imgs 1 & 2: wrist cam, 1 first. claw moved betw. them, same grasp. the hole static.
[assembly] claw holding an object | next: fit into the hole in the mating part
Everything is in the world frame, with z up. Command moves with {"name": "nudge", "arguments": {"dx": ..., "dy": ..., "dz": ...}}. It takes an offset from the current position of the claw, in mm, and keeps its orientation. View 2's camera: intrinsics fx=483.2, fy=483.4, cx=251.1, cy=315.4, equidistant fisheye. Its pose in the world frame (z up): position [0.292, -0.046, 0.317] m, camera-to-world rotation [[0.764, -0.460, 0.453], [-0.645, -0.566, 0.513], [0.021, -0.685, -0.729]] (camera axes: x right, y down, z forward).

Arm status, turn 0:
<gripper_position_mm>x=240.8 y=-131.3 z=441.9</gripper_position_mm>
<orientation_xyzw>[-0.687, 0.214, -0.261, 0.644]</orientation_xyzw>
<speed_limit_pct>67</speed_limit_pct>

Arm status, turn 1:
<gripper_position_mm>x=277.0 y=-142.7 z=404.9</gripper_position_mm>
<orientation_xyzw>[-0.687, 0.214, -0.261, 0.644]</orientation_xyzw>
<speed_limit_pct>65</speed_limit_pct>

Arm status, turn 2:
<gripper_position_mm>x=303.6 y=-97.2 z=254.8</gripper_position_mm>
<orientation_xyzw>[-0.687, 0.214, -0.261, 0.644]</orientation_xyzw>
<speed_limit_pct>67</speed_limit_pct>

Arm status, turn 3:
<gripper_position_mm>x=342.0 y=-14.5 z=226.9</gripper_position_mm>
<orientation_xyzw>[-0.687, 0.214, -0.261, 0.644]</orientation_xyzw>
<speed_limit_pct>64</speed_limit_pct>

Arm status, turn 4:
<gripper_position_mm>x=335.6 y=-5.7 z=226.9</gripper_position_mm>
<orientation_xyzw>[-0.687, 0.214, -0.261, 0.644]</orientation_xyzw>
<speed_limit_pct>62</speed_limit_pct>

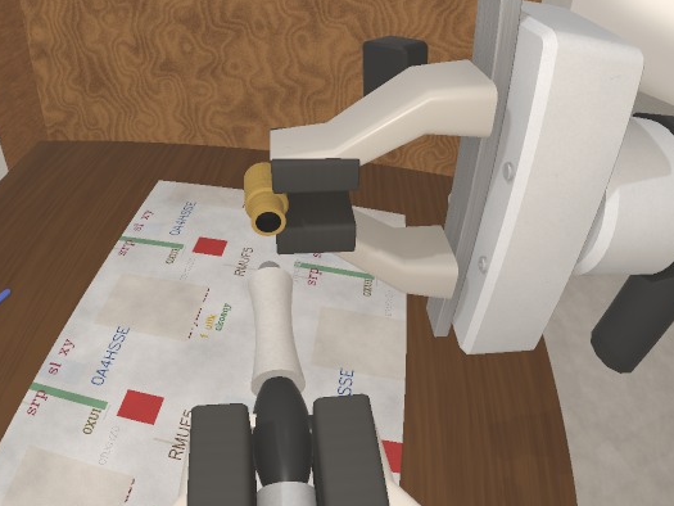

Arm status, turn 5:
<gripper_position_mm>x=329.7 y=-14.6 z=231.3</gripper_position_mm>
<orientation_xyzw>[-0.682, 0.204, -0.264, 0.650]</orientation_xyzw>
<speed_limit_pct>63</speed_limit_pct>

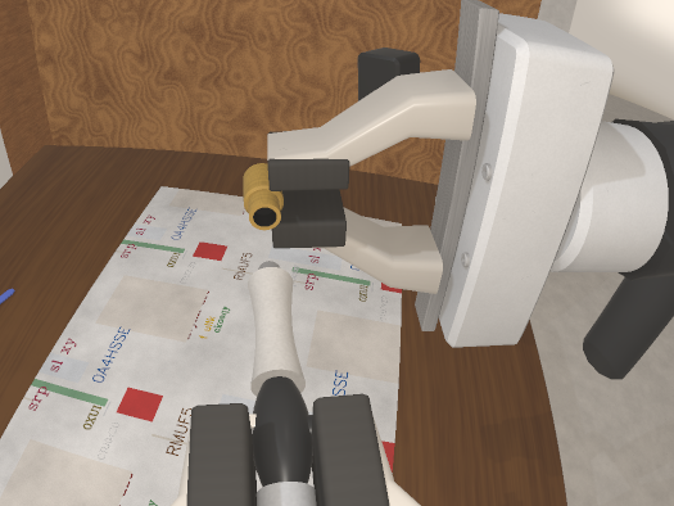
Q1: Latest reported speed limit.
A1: 63%
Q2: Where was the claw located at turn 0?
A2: x=240.8 y=-131.3 z=441.9
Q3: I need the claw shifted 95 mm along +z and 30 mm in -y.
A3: {"name": "nudge", "arguments": {"dx": 0.0, "dy": -30.0, "dz": 95.0}}
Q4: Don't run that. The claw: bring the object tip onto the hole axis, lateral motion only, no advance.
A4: {"name": "nudge", "arguments": {"dx": -0.2, "dy": 0.3, "dz": 3.3}}
